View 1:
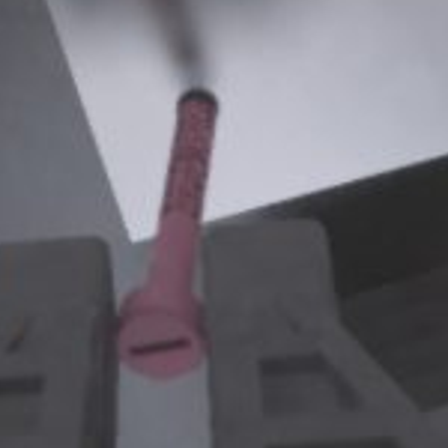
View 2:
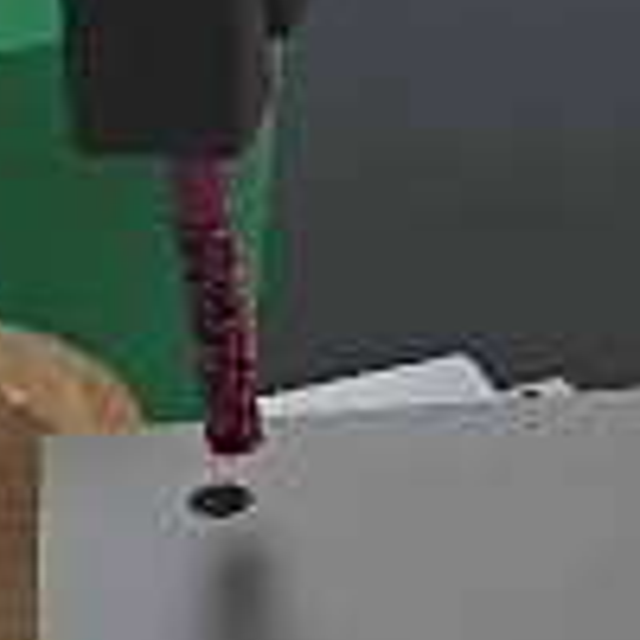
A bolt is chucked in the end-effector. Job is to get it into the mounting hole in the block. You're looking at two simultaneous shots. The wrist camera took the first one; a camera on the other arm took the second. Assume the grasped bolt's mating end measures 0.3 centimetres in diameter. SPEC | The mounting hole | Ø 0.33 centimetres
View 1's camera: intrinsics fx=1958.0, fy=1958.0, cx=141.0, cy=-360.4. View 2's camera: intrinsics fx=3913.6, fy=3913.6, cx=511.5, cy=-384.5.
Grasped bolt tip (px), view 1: [197, 116]
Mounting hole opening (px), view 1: [197, 108]
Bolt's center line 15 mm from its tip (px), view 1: [174, 252]
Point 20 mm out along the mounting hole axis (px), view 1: [204, 255]
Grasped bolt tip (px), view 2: [235, 445]
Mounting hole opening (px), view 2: [220, 500]
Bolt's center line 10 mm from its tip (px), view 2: [206, 257]
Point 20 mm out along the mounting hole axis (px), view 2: [199, 140]
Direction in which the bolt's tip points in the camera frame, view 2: [0.13, 0.98, 0.17]
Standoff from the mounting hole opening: 3.1 mm
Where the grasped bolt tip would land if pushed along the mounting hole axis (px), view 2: [238, 500]
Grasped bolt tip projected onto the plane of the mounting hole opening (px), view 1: [196, 96]
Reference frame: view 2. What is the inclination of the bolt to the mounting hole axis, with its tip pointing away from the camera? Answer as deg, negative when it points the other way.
-9
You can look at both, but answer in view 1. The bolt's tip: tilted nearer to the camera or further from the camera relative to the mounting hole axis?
Nearer
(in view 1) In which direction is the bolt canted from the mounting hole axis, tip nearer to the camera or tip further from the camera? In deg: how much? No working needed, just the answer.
Nearer, 7 degrees
